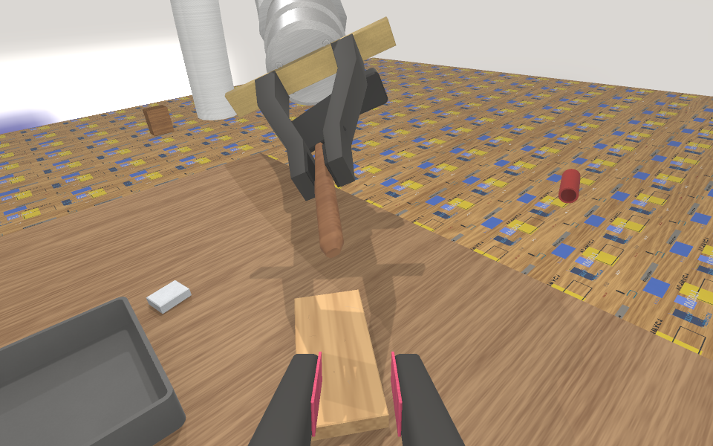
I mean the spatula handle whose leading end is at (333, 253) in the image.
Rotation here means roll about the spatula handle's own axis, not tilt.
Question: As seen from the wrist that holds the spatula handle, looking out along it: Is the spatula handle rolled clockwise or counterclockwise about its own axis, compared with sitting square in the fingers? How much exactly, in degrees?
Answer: clockwise, 10 degrees
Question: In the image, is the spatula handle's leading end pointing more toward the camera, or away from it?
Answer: toward
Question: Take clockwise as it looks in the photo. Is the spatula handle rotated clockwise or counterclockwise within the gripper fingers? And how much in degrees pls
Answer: counterclockwise, 10 degrees
